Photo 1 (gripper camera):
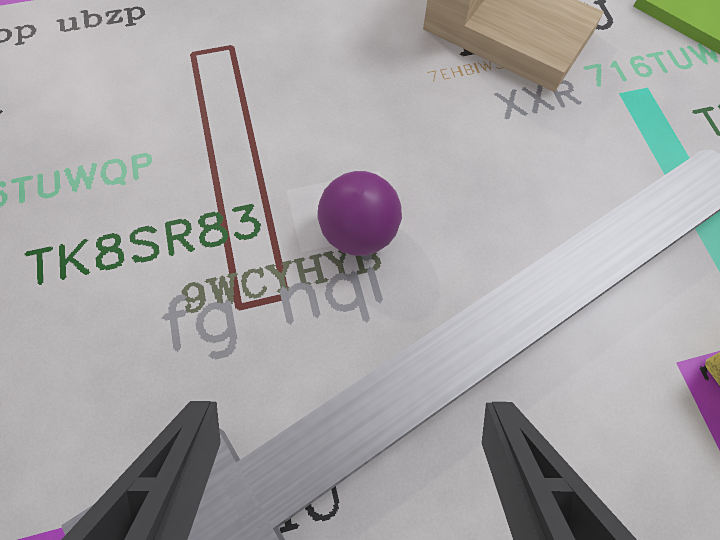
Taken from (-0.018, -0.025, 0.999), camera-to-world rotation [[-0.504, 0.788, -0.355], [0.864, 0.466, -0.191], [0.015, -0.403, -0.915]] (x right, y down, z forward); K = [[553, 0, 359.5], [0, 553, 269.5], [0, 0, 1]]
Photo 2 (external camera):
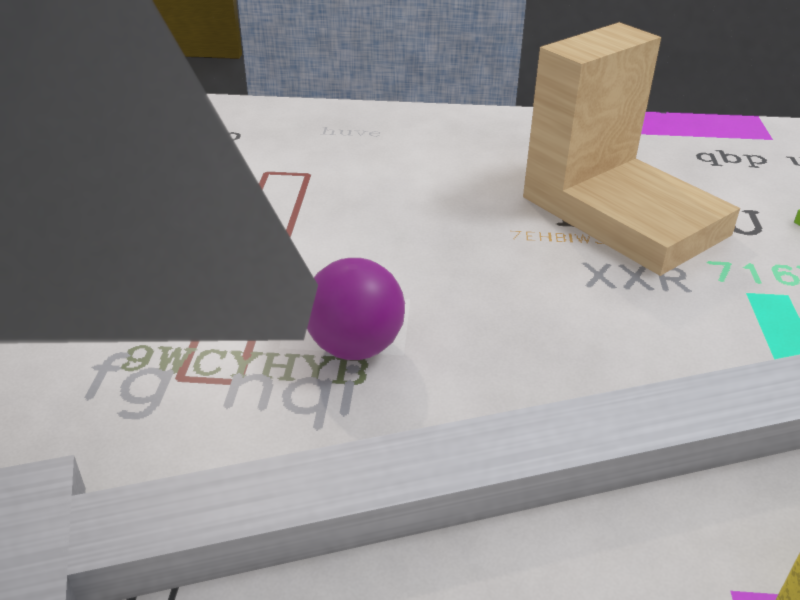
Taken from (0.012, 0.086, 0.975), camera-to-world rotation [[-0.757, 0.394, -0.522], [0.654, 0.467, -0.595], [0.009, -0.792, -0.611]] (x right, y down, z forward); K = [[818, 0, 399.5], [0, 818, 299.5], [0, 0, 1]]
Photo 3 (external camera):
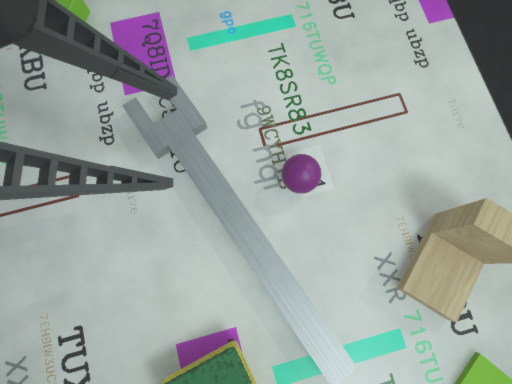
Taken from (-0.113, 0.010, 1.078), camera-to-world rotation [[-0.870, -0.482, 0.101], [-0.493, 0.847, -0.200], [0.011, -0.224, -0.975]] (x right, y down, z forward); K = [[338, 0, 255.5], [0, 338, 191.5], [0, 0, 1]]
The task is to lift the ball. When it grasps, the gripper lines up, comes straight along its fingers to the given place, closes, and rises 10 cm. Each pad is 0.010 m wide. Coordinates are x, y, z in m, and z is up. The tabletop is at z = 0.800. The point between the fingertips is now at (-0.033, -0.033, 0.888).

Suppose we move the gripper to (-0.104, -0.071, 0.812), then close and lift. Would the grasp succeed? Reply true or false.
true

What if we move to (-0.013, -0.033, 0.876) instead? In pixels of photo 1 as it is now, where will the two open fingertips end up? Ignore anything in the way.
(172, 518) and (429, 517)

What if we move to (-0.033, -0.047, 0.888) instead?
(161, 385) and (419, 386)

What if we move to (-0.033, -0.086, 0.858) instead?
(81, 336) and (279, 336)

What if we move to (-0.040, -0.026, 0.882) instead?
(274, 411) and (523, 411)
